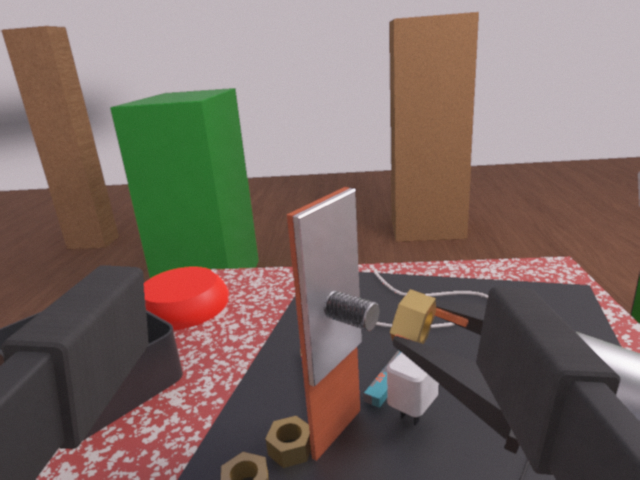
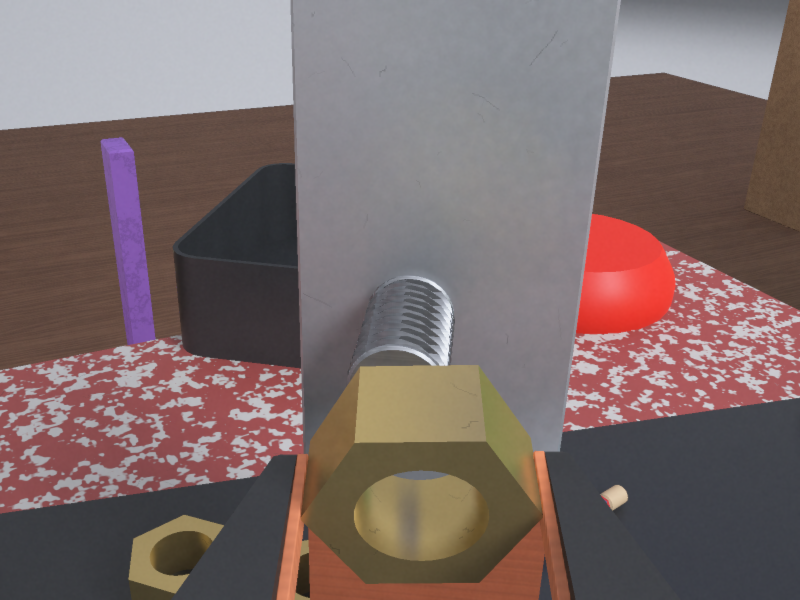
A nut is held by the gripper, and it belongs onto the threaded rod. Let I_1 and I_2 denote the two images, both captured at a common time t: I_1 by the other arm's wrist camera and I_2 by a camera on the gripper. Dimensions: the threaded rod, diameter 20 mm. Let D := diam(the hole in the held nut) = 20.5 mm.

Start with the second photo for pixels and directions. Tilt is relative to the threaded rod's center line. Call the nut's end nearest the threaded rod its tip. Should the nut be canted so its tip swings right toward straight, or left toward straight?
Right
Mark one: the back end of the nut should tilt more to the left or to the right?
left
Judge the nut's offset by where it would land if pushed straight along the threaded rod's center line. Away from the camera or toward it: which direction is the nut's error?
Toward the camera.
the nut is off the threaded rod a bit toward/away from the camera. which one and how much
toward, 3 mm
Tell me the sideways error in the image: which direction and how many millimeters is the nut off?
Right, 6 mm
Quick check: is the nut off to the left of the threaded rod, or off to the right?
It's off to the right.
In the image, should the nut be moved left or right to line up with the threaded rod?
Left
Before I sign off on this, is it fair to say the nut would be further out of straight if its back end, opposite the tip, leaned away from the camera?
Yes
